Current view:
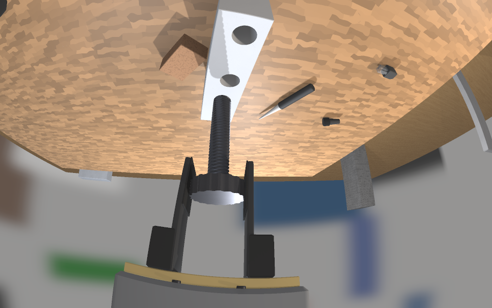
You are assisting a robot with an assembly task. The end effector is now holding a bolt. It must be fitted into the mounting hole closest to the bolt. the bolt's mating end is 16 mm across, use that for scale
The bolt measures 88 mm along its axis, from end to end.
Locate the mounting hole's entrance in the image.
(229, 80)

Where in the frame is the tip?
(222, 100)

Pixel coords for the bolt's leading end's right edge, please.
(230, 100)

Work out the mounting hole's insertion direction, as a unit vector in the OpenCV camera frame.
[-0.02, -0.94, 0.35]

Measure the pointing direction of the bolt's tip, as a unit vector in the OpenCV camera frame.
[-0.02, -0.89, 0.46]

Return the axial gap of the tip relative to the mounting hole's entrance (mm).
13.0

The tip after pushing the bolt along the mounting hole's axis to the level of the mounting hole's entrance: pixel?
(222, 89)

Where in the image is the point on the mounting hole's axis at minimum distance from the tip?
(229, 92)

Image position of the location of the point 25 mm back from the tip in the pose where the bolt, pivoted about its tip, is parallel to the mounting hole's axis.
(221, 125)

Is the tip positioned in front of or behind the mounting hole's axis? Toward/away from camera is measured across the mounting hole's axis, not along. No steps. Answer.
Behind

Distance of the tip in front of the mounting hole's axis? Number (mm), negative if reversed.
-12.4

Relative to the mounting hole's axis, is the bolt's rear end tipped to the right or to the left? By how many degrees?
1° left

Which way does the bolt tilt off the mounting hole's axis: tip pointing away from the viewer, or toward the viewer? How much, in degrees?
7° away

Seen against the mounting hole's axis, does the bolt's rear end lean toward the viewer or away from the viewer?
Toward

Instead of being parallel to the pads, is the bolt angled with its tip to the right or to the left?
Left
